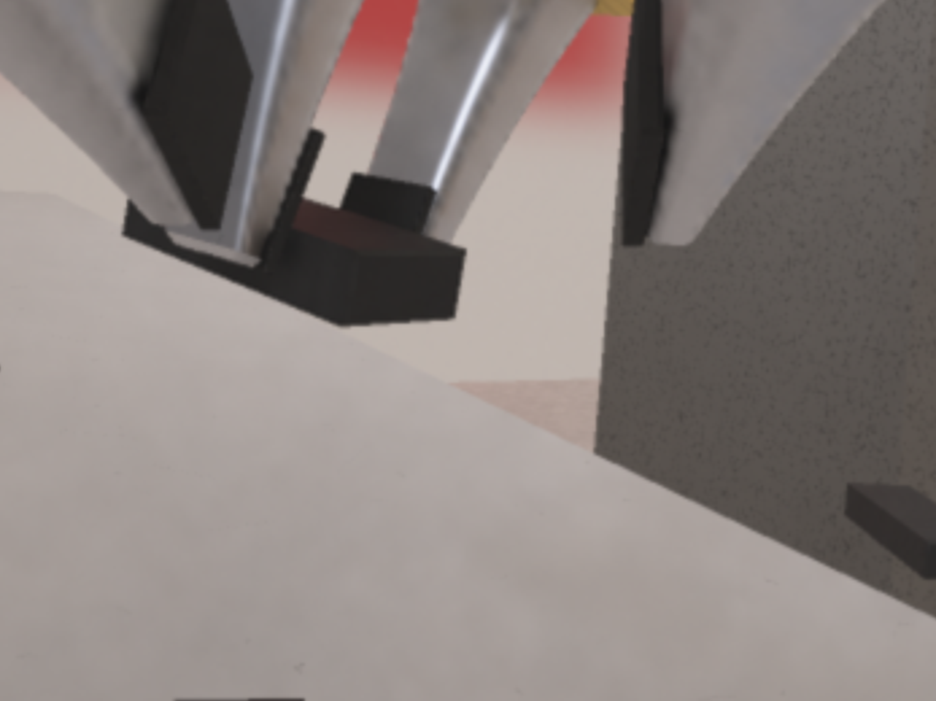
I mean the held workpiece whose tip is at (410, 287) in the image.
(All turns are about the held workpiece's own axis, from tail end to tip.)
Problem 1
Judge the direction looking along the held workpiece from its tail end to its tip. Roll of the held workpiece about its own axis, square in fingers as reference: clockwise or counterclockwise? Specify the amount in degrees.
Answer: 16.9° clockwise
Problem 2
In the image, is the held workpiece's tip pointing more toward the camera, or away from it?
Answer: Toward
